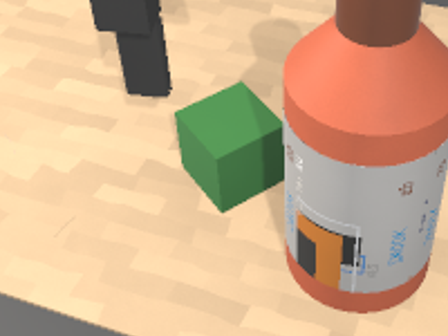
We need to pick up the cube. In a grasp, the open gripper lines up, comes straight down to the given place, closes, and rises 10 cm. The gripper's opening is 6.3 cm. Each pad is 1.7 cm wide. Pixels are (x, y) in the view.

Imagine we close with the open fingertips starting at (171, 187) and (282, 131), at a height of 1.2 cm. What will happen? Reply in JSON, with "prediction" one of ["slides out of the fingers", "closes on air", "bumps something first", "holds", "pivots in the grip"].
{"prediction": "holds"}
